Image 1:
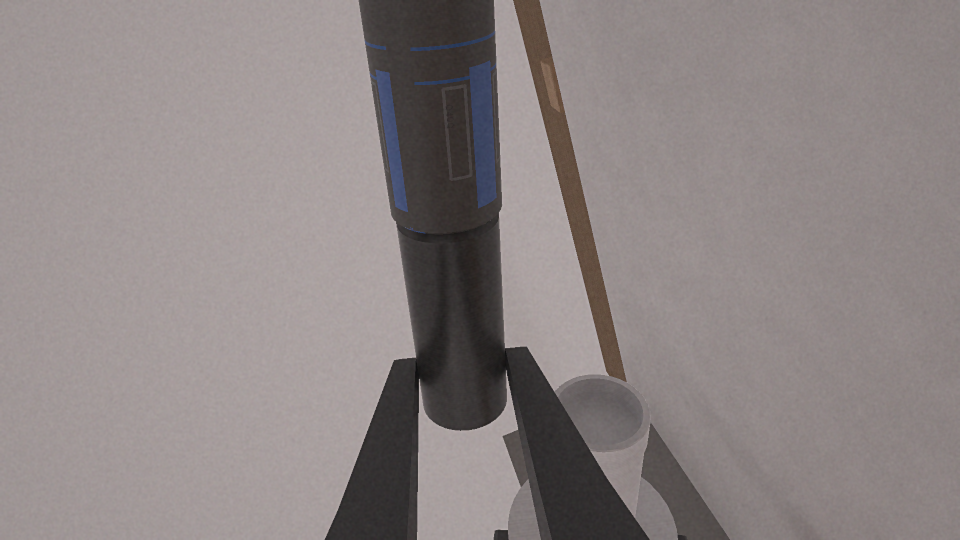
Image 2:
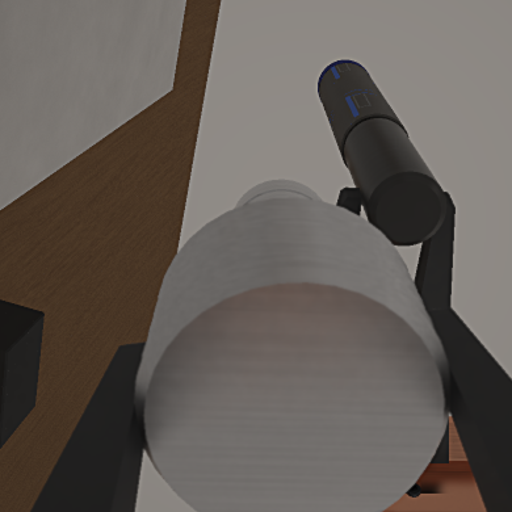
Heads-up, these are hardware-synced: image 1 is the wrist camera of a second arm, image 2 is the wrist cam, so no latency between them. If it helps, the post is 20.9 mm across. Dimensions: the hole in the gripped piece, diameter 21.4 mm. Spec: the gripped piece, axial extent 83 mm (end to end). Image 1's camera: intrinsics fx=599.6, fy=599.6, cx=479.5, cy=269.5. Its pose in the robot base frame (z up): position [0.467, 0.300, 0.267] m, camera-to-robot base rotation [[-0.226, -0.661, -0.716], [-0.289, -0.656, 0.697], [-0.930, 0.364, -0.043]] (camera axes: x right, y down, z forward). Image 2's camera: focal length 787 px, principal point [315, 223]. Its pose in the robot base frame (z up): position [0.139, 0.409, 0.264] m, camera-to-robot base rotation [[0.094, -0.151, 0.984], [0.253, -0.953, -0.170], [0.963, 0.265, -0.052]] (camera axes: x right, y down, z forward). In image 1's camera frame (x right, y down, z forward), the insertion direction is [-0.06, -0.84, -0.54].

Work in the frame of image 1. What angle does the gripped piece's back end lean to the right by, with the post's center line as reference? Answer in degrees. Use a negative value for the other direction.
+0.6

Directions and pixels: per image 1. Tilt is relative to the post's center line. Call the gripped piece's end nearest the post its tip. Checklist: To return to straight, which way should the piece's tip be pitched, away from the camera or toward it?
The tip should be pitched 2.8° away from the camera.

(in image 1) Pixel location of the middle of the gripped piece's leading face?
[598, 409]

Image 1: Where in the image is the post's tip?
[465, 404]

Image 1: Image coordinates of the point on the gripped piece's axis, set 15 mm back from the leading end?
[596, 448]

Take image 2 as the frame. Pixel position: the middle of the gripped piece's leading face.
[280, 226]

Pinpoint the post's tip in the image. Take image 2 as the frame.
[408, 212]

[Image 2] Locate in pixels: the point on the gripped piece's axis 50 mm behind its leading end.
[287, 318]

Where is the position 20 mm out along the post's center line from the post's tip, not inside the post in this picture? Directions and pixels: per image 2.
[425, 245]

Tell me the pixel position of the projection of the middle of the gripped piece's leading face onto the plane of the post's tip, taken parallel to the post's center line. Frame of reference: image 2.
[280, 223]

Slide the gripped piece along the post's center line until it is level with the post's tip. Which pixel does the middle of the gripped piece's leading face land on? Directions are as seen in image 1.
[599, 403]
